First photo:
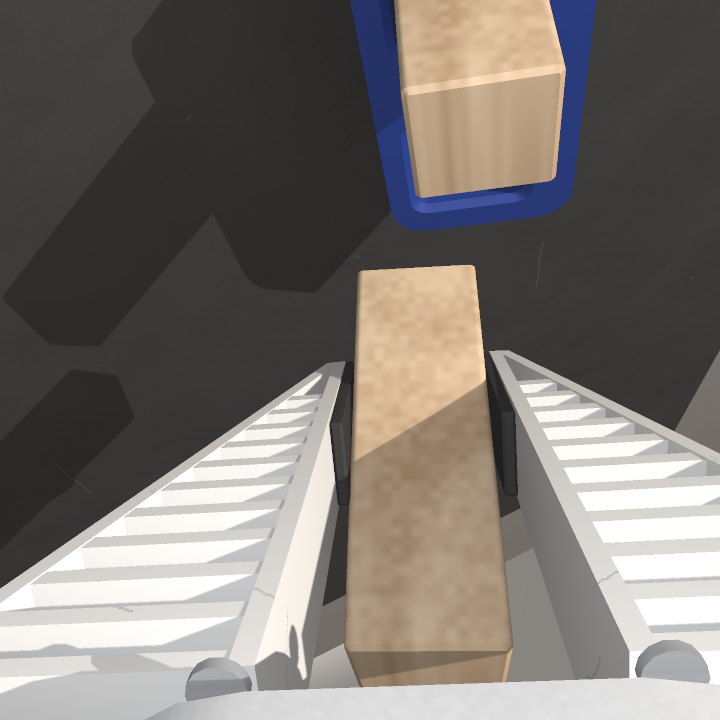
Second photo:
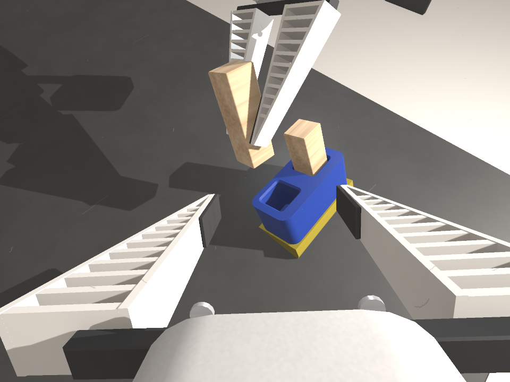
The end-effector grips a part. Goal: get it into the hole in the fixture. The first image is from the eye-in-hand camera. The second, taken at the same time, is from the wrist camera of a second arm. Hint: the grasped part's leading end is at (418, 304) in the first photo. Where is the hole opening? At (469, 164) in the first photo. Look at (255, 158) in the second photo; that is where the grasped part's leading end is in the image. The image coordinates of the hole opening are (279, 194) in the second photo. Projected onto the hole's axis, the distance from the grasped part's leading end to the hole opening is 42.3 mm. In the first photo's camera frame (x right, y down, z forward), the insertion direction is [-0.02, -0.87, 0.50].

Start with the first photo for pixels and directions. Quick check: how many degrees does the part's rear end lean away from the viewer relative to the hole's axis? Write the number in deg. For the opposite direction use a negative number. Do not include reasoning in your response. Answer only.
-8.5
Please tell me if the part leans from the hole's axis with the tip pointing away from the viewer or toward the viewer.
Away
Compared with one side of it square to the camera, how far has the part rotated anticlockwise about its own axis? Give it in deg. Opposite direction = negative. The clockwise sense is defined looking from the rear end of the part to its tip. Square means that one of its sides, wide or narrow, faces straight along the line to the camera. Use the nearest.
1.0
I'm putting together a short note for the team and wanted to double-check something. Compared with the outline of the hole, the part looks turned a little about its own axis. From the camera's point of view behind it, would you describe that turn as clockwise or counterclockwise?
Clockwise
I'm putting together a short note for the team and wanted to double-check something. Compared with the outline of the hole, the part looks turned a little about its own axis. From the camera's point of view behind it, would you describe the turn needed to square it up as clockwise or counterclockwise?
Counterclockwise
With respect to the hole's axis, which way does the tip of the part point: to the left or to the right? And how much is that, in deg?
Right, 1.3°
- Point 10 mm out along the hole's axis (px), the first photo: (473, 193)
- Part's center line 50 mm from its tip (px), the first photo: (424, 498)
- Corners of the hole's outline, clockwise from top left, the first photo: (406, 129), (529, 112), (525, 196), (418, 209)
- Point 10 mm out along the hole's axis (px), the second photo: (277, 188)
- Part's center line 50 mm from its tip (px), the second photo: (241, 106)
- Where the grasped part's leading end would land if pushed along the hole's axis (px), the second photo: (268, 188)
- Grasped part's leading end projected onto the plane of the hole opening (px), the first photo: (408, 170)
